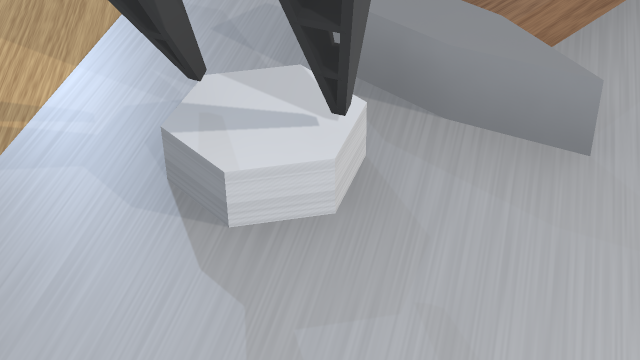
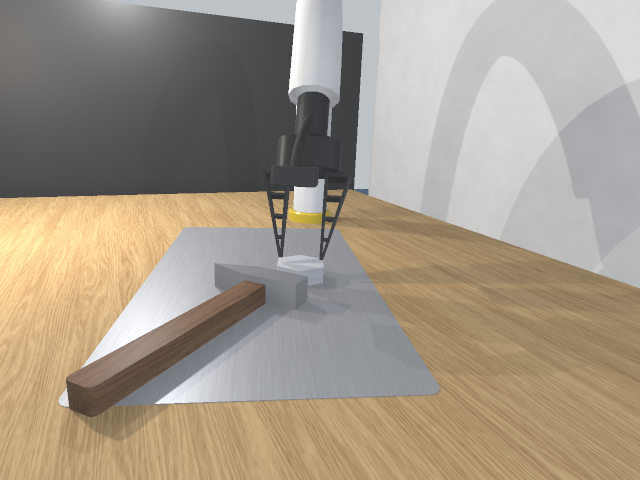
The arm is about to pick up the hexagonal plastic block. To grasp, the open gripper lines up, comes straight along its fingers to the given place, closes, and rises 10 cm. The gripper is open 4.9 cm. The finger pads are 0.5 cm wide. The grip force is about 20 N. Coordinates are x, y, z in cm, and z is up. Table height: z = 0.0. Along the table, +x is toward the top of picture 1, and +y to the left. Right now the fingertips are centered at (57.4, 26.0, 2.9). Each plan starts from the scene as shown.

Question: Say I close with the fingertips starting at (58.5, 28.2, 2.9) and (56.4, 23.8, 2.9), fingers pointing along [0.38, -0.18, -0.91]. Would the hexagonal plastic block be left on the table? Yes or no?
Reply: Yes

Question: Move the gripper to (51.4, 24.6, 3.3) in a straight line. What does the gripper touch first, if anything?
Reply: Nothing

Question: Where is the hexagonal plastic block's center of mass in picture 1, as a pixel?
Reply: (266, 141)

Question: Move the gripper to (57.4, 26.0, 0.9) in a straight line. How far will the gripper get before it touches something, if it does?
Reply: About 0.6 cm

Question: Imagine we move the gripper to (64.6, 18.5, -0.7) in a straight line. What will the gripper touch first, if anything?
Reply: The hexagonal plastic block

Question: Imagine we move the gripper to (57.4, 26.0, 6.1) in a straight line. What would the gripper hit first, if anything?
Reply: Nothing
